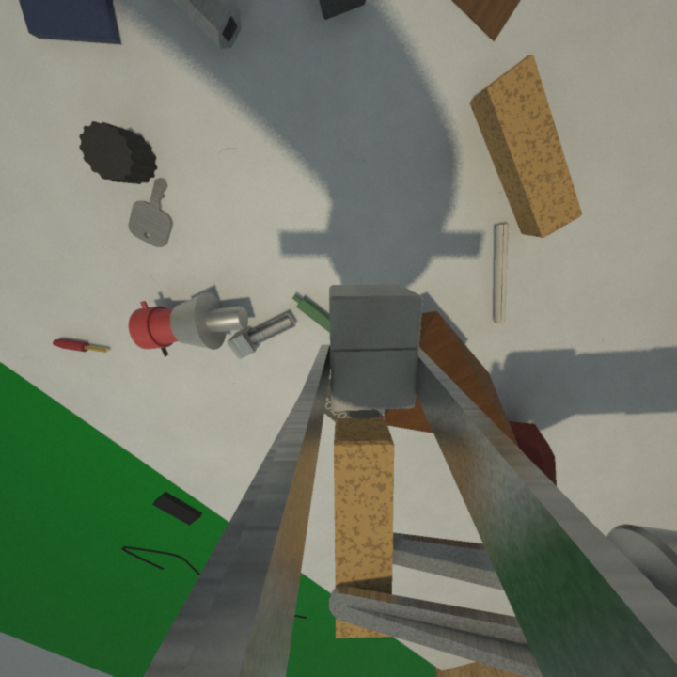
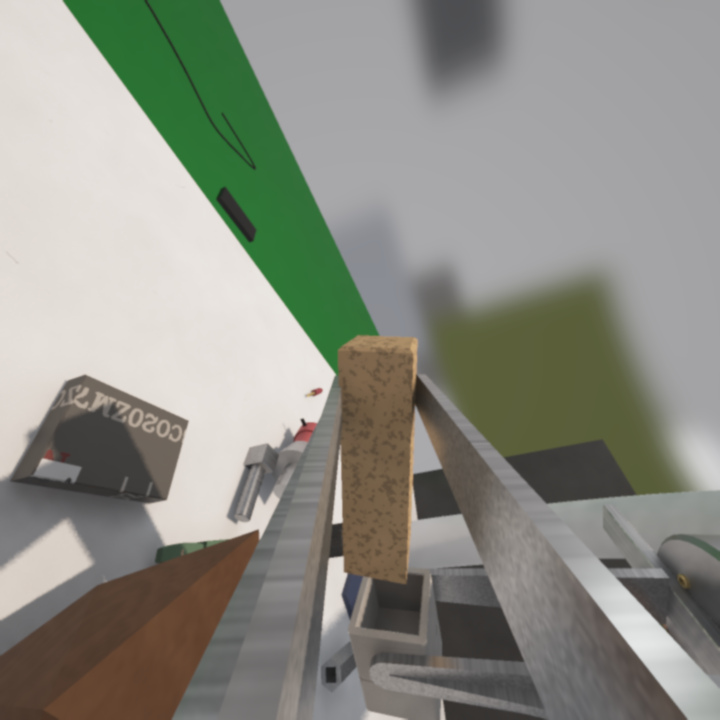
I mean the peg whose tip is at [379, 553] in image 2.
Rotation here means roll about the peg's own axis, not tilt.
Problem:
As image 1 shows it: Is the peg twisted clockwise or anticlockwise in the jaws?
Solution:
anticlockwise
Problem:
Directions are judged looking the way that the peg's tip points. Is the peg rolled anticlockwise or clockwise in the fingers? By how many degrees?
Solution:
13.8° clockwise
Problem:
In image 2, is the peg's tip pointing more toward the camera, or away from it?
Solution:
away
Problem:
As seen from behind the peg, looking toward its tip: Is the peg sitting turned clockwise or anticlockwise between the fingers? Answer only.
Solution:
clockwise
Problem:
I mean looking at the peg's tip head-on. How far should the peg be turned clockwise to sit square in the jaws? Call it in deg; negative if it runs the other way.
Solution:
13.8
